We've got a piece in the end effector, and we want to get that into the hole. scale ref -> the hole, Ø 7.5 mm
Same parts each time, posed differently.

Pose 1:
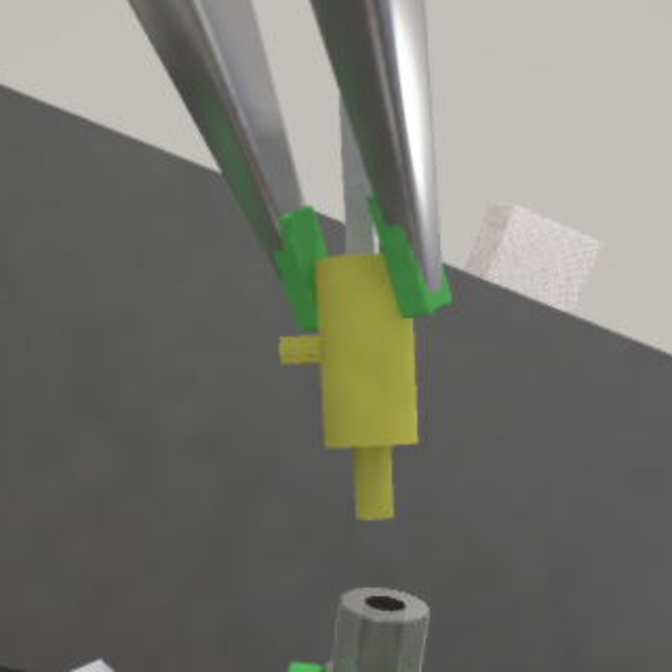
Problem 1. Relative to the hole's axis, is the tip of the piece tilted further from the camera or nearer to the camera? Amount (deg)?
Nearer, 9 deg
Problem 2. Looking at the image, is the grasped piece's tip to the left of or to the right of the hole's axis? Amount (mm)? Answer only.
Left, 3.8 mm
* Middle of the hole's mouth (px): (385, 603)
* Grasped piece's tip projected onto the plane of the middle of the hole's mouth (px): (364, 600)
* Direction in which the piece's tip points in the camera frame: [0.05, 0.99, 0.10]

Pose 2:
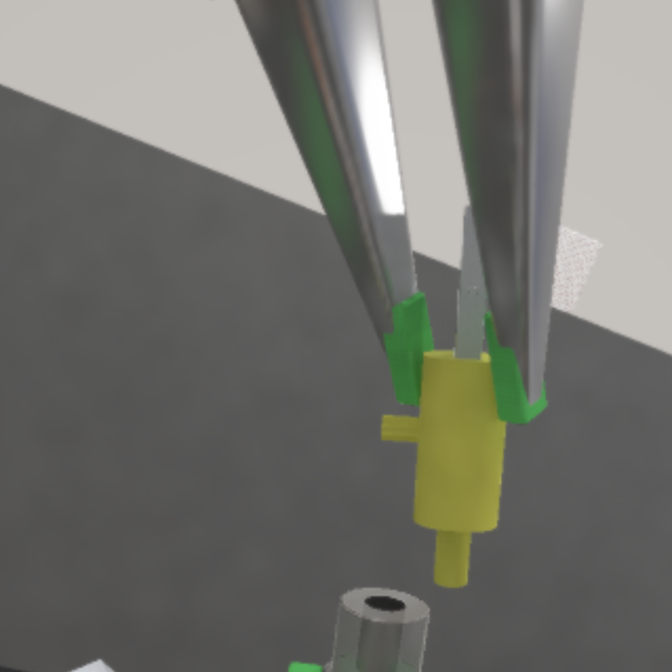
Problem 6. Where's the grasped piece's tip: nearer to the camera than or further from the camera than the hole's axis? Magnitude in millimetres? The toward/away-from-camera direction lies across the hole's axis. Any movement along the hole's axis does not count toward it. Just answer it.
Further, 16.2 mm
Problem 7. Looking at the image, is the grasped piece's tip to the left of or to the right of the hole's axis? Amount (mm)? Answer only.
Right, 11.5 mm
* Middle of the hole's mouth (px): (385, 603)
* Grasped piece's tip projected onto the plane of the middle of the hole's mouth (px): (449, 583)
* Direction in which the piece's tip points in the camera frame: [-0.05, 0.97, 0.26]

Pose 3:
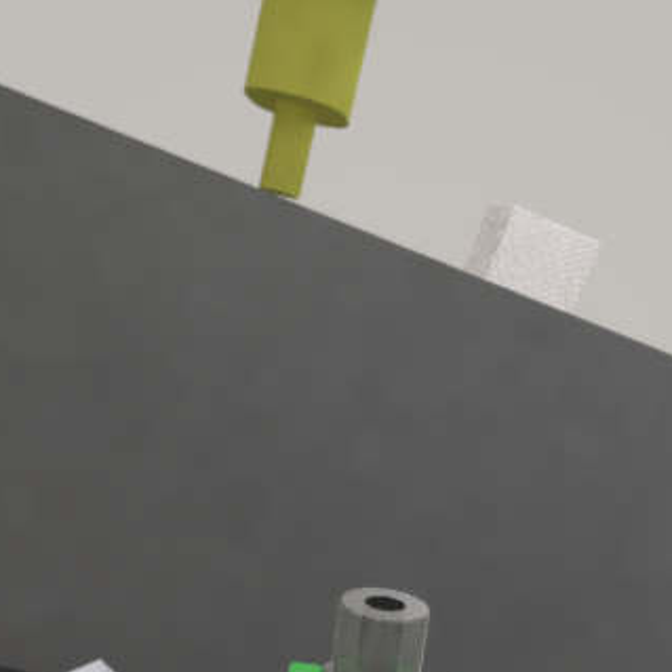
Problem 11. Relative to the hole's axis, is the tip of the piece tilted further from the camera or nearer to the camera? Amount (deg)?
Nearer, 4 deg
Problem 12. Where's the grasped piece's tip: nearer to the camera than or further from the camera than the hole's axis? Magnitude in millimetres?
Nearer, 3.5 mm
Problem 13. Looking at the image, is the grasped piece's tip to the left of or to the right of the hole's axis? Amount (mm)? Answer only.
Left, 25.7 mm
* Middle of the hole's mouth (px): (385, 603)
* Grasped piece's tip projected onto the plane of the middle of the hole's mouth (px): (240, 594)
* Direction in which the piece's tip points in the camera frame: [-0.24, 0.96, 0.17]
